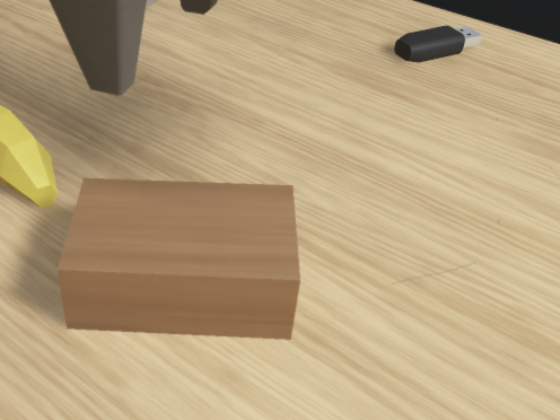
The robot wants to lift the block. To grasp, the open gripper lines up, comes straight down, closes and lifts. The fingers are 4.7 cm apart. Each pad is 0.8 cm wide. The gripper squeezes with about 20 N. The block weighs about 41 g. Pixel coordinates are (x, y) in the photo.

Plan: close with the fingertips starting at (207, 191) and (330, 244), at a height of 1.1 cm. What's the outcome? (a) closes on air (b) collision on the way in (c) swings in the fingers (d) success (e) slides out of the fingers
e
